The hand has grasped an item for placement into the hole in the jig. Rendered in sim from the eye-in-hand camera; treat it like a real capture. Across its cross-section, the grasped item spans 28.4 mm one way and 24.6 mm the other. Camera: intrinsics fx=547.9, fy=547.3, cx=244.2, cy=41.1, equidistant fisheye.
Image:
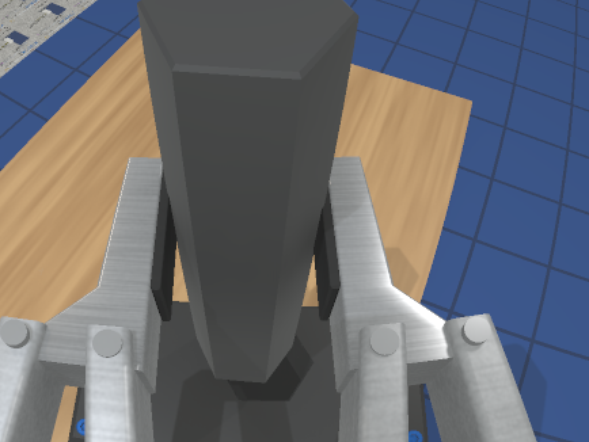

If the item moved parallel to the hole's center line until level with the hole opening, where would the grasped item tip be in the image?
(244, 354)
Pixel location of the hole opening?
(265, 361)
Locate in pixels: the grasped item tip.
(244, 343)
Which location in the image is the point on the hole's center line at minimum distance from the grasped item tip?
(266, 351)
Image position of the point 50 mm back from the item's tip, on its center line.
(244, 271)
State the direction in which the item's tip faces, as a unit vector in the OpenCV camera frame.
[0.00, 0.77, 0.63]
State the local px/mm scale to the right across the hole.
3.2
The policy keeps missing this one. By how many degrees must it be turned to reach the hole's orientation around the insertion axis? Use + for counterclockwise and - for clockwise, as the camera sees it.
2.9°
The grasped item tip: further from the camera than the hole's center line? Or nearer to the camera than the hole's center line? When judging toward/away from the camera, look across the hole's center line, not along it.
further
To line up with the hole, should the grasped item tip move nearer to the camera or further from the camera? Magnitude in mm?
nearer, 2 mm
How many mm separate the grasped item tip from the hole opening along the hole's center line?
11 mm
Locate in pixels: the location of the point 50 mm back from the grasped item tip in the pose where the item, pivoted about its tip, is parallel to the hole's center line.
(244, 271)
